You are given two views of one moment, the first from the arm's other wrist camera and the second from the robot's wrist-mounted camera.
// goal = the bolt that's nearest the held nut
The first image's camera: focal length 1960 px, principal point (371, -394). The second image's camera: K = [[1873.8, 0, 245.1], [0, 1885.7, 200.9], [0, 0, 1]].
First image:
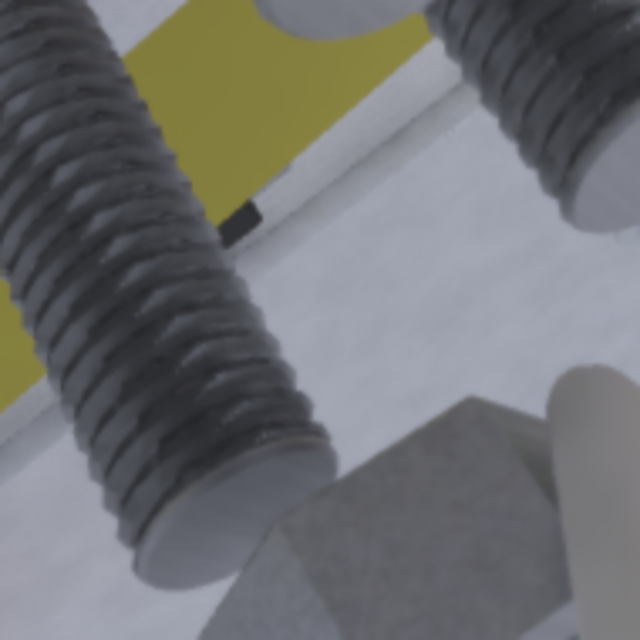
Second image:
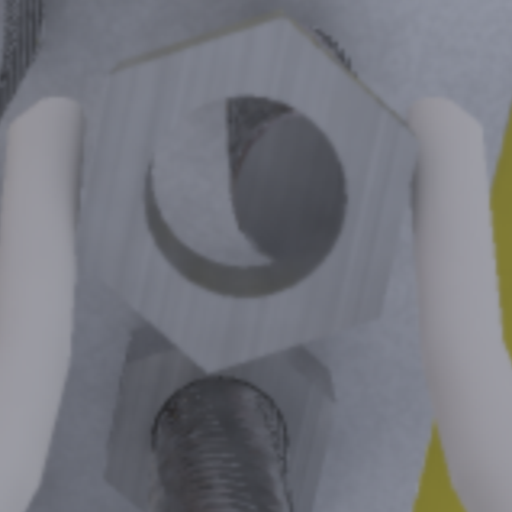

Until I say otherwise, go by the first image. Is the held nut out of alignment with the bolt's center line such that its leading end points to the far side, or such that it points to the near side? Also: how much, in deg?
Near side, 3°
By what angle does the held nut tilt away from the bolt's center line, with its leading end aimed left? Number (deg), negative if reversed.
+3
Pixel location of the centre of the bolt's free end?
(243, 521)
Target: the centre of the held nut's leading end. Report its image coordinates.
(372, 534)
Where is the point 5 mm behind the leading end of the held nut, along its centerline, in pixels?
(427, 623)
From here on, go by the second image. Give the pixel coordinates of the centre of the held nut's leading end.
(245, 174)
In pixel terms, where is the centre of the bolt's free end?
(315, 192)
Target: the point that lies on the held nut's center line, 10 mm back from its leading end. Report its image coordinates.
(245, 197)
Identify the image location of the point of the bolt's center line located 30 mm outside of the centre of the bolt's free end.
(346, 319)
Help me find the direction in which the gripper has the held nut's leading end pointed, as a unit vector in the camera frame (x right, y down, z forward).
[0.00, -0.15, 0.99]
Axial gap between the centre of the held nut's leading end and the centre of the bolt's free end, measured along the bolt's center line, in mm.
4.4 mm
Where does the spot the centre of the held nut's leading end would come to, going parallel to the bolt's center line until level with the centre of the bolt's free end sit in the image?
(244, 160)
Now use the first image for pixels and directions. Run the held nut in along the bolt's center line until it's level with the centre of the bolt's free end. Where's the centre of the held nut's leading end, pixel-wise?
(331, 458)
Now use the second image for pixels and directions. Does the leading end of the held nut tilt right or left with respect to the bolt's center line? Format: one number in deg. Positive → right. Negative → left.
+1
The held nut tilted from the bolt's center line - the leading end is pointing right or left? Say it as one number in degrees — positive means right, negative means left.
+1
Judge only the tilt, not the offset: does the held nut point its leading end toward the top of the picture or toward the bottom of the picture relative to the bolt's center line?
Down
